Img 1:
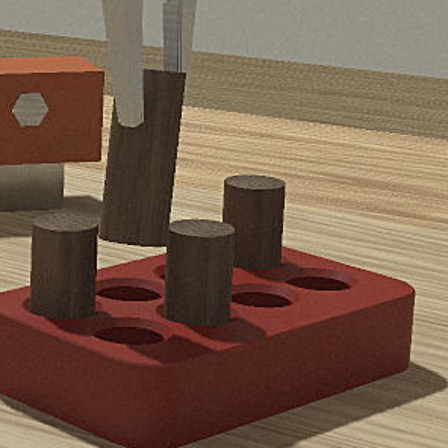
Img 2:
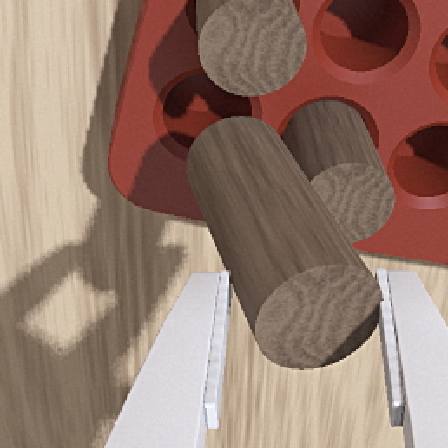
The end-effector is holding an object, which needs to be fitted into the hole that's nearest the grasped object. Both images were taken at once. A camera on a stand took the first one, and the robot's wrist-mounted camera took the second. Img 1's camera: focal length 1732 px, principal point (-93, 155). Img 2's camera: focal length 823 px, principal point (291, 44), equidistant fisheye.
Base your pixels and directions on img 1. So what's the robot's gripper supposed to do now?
Tilt the object's tail end 4° left and 10° toward the camera, pivoting on its tip. Shift the object 5.0 mm toward the camera. Then guide it straight in.
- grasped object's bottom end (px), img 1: (132, 241)
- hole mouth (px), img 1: (129, 330)
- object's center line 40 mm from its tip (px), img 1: (149, 90)
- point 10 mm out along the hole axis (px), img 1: (131, 294)
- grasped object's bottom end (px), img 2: (235, 161)
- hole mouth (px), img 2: (207, 117)
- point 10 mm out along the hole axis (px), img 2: (209, 140)
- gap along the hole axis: 23.0 mm
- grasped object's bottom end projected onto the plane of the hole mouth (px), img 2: (228, 106)
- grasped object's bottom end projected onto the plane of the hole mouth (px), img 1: (129, 324)
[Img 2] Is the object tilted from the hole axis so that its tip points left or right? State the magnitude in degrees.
left, 10°
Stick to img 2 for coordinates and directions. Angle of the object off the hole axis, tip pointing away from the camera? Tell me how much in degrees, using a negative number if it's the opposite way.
0
